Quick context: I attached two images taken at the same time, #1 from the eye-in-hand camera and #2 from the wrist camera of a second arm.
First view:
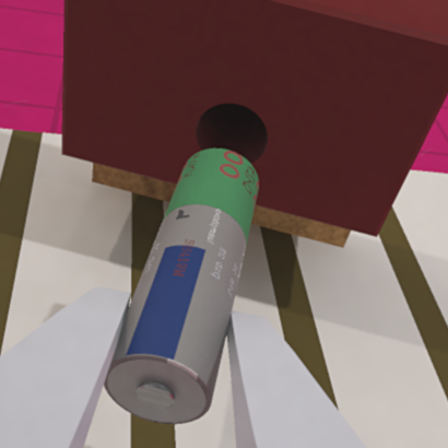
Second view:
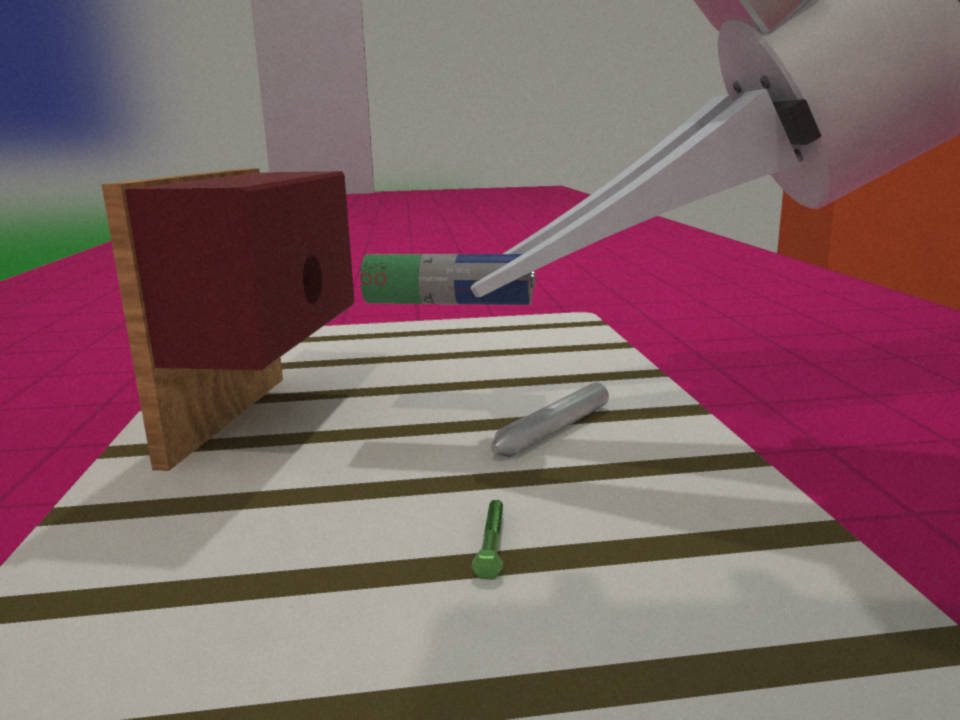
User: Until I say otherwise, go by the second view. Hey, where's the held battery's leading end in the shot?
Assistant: (367, 278)

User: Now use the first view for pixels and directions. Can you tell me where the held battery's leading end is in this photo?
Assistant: (220, 181)

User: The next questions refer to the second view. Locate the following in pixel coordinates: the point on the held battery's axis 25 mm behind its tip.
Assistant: (424, 279)

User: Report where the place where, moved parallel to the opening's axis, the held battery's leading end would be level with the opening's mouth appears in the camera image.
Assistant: (313, 278)

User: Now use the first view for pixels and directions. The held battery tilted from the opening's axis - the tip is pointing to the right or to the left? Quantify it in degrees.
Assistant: 0°

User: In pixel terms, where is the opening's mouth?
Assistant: (231, 136)

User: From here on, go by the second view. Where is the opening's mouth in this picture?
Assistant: (312, 279)

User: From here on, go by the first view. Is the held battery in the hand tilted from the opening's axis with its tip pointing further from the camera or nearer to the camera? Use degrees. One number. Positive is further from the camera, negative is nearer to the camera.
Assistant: 0

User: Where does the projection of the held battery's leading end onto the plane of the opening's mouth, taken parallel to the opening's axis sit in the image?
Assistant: (234, 135)

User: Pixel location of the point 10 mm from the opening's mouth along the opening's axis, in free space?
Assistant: (225, 154)

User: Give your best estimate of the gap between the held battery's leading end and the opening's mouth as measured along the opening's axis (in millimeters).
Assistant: 24.1 mm

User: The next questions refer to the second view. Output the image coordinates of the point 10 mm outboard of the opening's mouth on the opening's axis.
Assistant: (335, 279)

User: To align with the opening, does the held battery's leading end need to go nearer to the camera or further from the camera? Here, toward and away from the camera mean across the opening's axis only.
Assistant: Nearer
